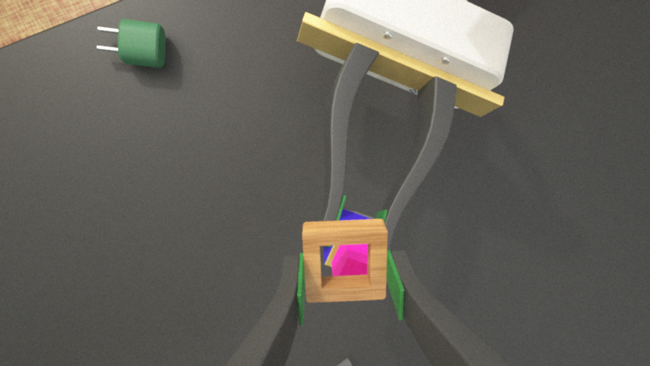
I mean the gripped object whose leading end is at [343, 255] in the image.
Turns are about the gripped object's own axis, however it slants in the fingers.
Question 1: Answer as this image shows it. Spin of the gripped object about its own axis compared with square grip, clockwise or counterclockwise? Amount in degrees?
0.0°
